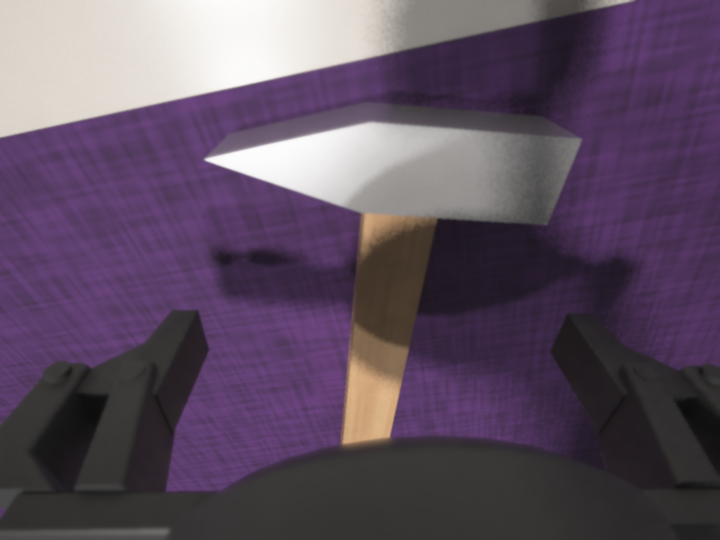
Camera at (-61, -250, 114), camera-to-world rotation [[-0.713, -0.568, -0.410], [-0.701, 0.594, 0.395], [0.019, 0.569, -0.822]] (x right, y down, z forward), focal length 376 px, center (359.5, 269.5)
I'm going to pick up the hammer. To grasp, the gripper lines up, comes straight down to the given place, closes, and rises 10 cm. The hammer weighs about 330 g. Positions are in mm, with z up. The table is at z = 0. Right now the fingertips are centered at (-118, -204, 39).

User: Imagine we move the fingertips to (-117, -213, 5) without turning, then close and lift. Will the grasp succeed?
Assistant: Yes.
